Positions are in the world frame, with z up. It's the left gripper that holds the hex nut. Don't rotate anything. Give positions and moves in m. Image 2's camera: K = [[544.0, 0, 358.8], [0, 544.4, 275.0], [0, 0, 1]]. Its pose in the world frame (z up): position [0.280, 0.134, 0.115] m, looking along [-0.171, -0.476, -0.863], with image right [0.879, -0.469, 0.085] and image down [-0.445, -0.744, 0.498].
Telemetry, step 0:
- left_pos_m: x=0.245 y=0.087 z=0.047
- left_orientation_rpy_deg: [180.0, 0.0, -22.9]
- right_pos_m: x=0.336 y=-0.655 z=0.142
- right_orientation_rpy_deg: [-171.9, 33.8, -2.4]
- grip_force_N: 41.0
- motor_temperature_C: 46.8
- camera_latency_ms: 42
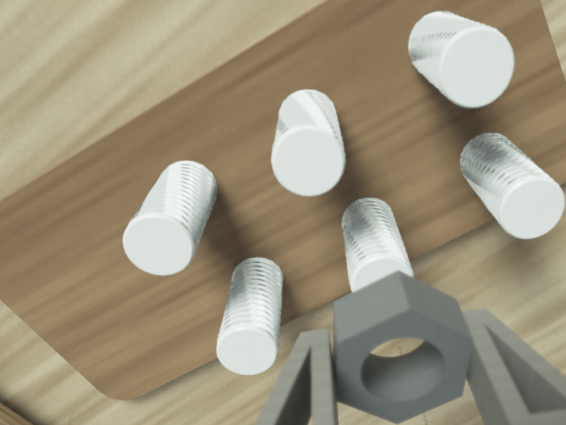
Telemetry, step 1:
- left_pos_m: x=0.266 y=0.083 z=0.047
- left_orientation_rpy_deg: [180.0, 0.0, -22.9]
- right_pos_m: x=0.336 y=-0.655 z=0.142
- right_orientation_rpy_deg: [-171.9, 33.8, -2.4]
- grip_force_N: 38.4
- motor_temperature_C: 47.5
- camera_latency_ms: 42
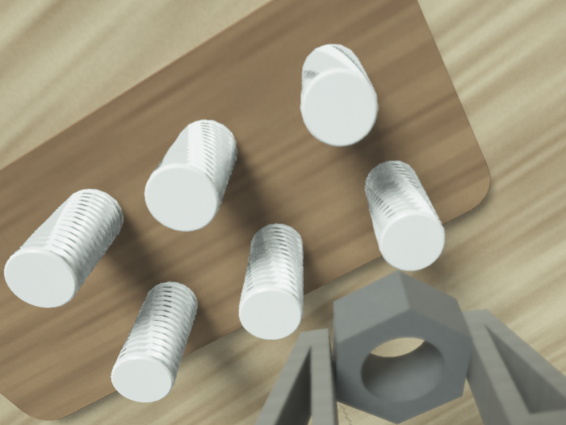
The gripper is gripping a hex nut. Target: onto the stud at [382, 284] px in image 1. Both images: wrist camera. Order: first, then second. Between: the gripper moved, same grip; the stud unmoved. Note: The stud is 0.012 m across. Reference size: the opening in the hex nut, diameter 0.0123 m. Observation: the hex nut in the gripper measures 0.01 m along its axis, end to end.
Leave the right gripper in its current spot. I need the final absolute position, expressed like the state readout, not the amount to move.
x=0.336 y=-0.655 z=0.142
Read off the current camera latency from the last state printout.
42 ms
